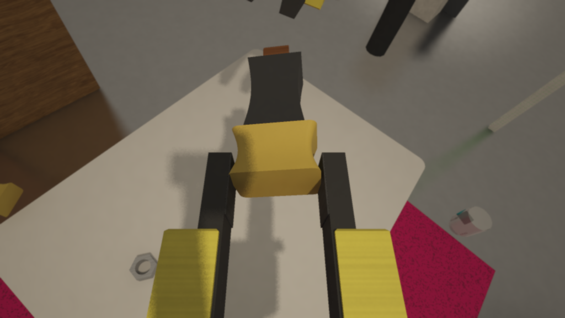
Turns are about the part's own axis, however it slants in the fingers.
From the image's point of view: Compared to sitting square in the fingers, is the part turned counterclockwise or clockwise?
counterclockwise
